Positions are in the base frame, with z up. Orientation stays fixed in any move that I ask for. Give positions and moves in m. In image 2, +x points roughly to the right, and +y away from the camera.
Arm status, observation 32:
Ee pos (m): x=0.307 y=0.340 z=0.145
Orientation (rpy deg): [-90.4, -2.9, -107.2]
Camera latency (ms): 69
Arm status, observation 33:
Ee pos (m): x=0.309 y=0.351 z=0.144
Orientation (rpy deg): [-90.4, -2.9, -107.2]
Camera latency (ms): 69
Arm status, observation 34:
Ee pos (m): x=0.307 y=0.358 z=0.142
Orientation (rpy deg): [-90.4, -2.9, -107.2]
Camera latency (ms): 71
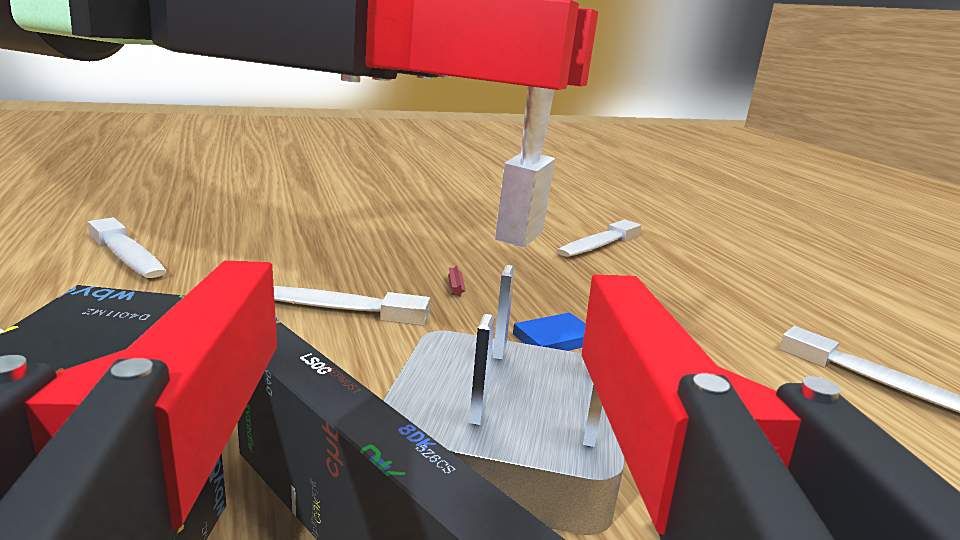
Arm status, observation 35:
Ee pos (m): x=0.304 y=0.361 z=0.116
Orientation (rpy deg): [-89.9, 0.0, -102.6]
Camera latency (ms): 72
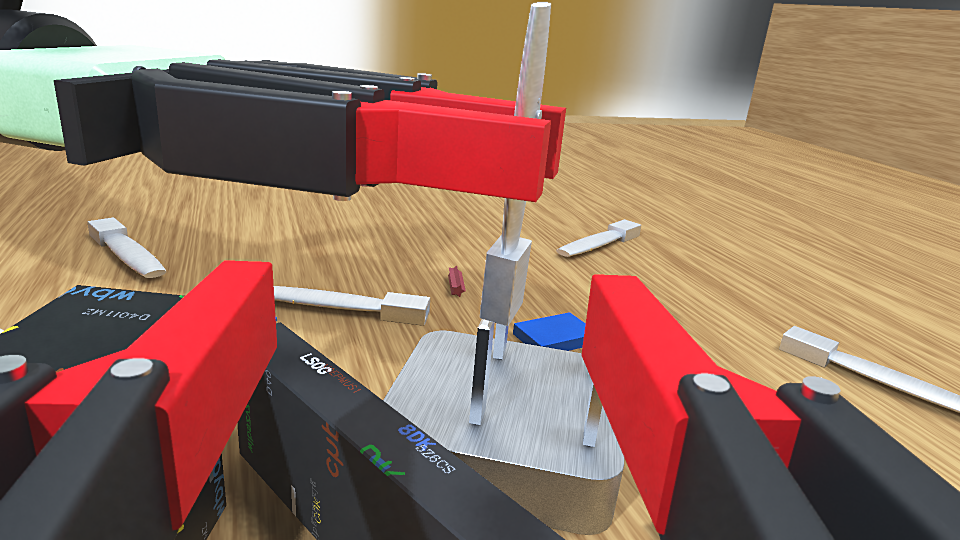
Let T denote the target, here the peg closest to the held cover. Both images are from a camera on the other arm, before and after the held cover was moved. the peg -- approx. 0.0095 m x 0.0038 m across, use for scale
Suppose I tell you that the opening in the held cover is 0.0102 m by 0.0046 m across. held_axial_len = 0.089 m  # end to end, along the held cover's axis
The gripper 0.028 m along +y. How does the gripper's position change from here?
x=0.000 y=0.028 z=0.000
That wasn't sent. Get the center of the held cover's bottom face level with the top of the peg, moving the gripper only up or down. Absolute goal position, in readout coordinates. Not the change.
x=0.304 y=0.361 z=0.112
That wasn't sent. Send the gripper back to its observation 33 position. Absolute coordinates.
x=0.309 y=0.351 z=0.144
